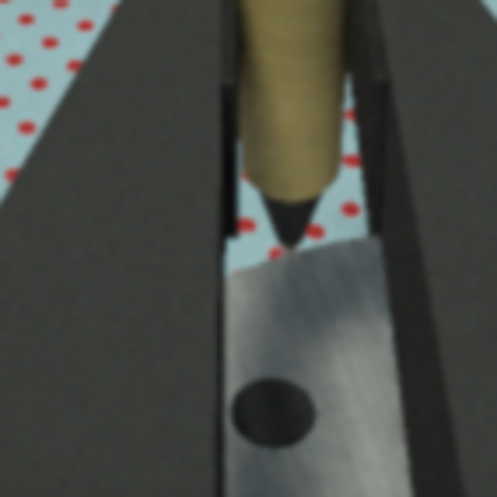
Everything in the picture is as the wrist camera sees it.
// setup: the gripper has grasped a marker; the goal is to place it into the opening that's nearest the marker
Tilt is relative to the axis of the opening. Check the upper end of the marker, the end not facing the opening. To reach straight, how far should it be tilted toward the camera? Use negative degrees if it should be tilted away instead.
-6°
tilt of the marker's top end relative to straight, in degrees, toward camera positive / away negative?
+6°
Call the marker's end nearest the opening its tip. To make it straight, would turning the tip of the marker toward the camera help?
Yes
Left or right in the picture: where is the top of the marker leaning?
Left
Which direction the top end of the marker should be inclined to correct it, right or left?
It should be inclined to the right.
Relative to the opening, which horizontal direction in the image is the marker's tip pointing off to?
Right
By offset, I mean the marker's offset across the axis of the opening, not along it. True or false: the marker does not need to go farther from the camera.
True
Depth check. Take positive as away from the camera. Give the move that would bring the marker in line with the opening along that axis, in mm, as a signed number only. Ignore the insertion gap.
-3.4
